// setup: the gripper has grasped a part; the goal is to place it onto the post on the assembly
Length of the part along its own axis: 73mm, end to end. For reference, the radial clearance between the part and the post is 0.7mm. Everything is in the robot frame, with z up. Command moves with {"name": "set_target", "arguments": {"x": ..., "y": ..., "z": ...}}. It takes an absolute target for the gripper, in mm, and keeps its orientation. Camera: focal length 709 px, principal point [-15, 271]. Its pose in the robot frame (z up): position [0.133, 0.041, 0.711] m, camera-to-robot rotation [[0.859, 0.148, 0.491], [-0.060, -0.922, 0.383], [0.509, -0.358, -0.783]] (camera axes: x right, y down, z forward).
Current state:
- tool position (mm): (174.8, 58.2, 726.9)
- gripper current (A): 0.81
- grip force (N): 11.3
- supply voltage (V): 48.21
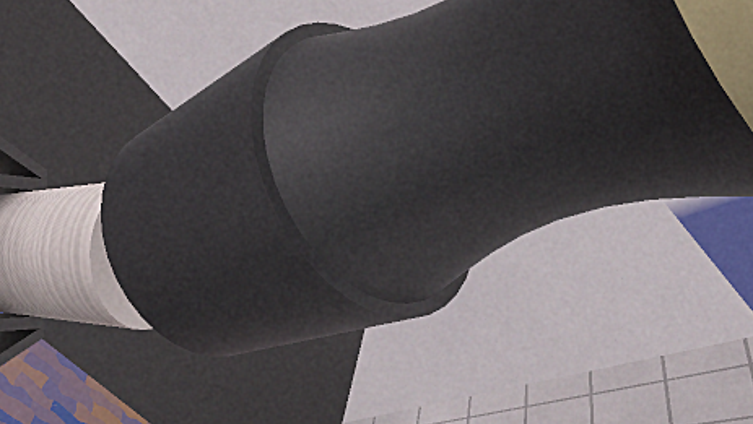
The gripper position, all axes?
(174.8, 58.2, 726.9)
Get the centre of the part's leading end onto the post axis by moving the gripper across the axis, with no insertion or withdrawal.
{"name": "set_target", "arguments": {"x": 178.6, "y": 57.3, "z": 726.3}}
